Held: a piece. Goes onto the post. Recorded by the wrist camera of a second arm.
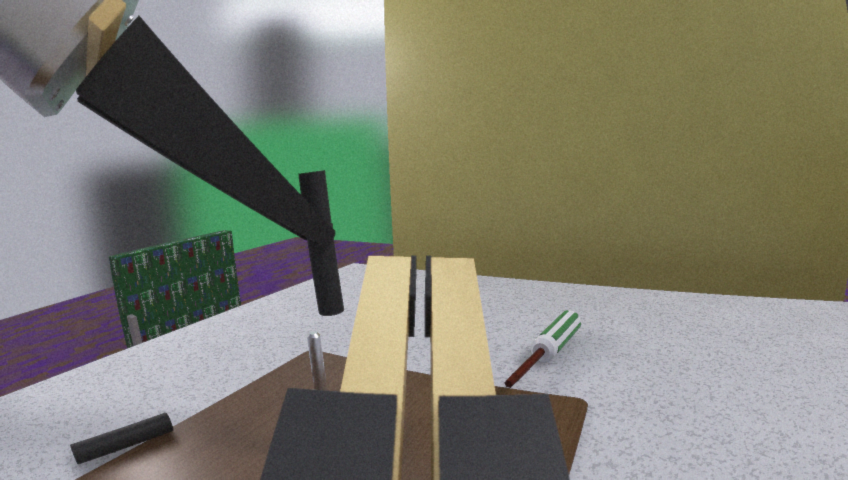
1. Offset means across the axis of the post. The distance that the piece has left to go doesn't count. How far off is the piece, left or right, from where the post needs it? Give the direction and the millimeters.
9.9 mm right
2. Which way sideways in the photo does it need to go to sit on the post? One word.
left
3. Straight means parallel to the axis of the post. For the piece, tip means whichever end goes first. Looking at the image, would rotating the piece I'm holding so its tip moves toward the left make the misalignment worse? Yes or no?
No
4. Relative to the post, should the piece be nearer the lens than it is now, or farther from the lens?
Nearer
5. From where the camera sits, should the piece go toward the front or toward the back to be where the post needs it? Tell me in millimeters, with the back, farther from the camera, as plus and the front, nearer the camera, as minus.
-6.4 mm
